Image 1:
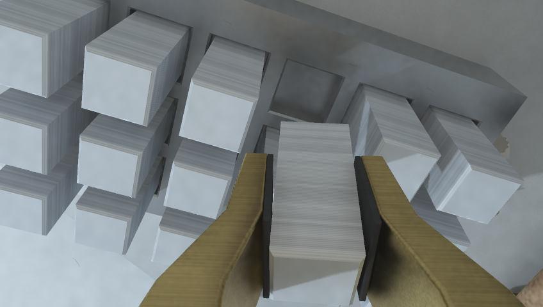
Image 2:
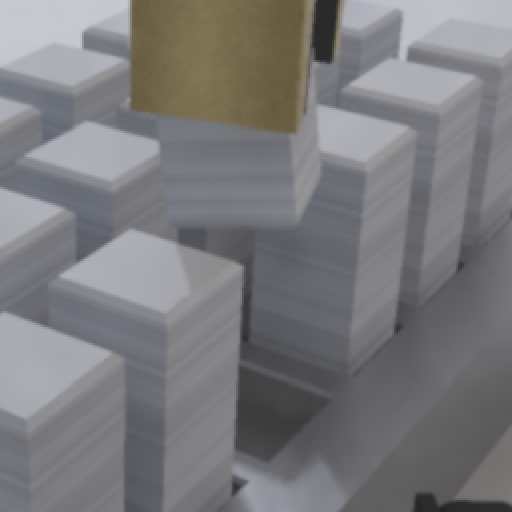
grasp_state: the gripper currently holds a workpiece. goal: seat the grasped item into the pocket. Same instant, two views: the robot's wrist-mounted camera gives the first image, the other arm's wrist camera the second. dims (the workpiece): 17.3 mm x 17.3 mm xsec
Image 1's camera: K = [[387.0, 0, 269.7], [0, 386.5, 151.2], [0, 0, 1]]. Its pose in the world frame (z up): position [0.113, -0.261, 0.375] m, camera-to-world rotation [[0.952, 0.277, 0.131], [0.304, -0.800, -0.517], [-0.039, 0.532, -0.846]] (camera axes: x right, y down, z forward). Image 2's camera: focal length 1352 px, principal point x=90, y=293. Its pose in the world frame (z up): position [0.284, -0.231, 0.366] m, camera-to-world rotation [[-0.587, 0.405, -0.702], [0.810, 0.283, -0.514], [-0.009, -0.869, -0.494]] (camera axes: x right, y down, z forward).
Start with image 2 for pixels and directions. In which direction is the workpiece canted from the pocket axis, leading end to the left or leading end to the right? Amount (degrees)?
8° right
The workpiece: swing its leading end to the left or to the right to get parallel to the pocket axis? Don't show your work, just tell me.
Left
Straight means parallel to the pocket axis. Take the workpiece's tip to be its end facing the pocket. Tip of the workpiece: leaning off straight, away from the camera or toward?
Toward
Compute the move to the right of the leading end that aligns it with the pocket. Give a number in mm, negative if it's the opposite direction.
1
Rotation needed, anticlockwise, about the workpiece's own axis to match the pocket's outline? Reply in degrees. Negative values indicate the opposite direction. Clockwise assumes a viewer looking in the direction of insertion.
-17
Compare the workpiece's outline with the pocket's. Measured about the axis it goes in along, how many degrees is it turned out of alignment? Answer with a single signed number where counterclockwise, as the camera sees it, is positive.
+17 degrees
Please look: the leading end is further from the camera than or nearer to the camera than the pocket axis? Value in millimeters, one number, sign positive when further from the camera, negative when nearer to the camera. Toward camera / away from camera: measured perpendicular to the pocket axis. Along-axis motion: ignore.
-1
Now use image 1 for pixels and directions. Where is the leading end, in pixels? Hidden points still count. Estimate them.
x=312, y=146
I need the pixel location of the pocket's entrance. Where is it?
x=305, y=95
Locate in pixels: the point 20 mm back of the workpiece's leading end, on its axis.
x=312, y=201
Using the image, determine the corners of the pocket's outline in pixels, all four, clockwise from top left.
x=287, y=60, x=343, y=78, x=321, y=126, x=269, y=111
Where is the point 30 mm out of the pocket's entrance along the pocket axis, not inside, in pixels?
x=309, y=139
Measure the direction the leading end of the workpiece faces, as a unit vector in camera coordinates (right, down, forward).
[0.08, -0.65, 0.76]
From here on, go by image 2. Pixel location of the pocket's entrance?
x=241, y=403
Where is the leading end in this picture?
x=247, y=205
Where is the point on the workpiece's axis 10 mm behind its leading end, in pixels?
x=240, y=135
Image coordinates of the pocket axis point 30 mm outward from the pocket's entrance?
x=251, y=221
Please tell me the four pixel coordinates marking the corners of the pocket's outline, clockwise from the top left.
x=150, y=412, x=219, y=354, x=330, y=394, x=266, y=458
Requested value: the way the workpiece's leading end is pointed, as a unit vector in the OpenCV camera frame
[0.14, 0.90, 0.42]
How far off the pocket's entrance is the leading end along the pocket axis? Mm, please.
33 mm
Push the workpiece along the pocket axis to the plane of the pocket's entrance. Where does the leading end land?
x=236, y=405
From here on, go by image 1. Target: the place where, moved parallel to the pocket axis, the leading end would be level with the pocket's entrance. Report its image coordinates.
x=307, y=96
